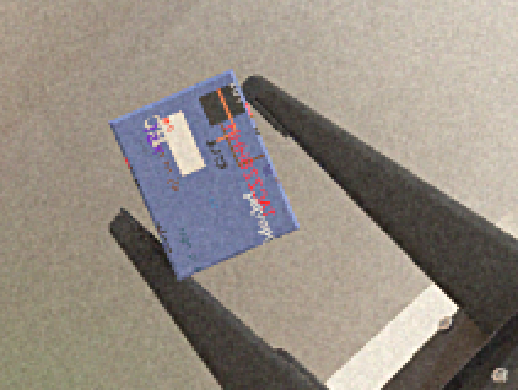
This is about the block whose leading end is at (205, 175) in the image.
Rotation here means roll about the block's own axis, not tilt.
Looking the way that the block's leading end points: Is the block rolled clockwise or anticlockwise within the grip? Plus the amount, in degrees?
anticlockwise, 23°

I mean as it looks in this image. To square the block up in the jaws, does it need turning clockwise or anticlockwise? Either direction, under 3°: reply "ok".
anticlockwise
